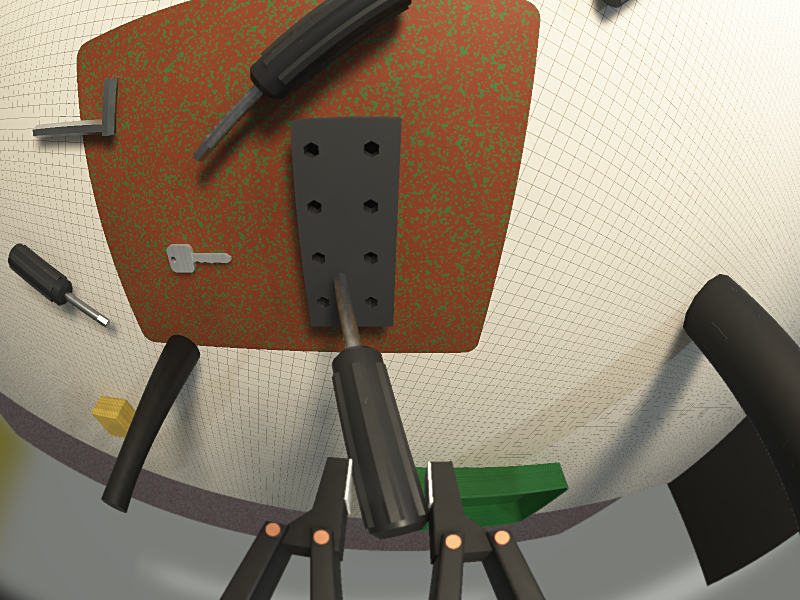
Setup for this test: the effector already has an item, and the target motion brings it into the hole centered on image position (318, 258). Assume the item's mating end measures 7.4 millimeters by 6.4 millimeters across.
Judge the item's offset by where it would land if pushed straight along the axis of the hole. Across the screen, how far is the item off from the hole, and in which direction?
12.7 mm to the right

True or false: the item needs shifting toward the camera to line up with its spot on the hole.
True

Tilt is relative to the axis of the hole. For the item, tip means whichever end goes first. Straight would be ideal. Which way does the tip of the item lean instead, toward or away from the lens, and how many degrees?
Toward the lens, 11°

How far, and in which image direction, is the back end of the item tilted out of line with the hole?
16° to the right

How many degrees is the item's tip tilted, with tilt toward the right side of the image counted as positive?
-16°

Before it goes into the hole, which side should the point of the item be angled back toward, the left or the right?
It should be angled back toward the right.
